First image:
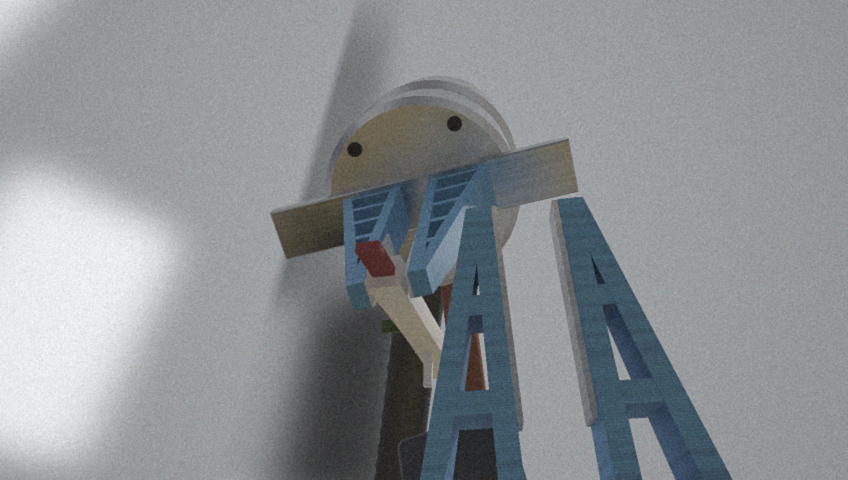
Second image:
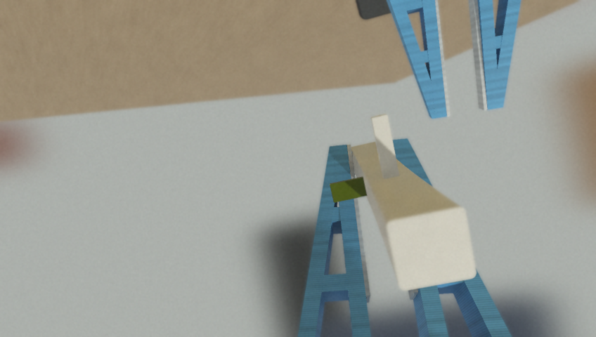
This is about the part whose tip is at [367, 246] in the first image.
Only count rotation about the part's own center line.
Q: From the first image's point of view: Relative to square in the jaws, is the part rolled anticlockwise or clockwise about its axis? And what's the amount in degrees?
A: 7 degrees clockwise
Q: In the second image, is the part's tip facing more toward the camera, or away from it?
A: Away
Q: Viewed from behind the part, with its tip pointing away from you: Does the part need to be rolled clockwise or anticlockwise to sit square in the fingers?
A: Clockwise
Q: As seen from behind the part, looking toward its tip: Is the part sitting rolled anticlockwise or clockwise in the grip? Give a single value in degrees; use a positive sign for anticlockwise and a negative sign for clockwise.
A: 7
